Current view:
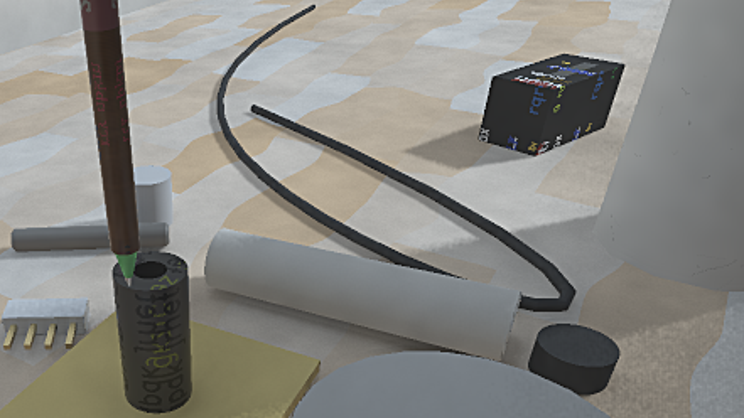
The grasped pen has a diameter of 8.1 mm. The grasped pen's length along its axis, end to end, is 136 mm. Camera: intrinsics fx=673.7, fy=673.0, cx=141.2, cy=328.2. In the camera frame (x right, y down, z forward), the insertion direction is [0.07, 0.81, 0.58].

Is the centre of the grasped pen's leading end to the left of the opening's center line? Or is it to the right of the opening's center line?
Left
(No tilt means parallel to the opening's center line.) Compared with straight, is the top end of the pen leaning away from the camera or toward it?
Toward
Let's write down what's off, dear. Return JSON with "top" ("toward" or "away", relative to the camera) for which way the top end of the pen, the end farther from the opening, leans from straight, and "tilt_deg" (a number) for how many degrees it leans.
{"top": "toward", "tilt_deg": 5}
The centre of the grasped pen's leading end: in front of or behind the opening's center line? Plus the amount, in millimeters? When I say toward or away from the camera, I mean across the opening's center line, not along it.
In front, 13.6 mm
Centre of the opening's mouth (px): (149, 270)
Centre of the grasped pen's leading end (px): (129, 284)
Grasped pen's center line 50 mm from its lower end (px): (110, 113)
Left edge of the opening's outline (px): (132, 271)
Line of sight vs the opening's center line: 60°
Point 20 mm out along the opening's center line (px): (145, 209)
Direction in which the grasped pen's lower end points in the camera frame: [0.08, 0.76, 0.64]
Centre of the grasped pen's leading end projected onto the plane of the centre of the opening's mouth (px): (130, 295)
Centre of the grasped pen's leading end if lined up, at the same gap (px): (149, 259)
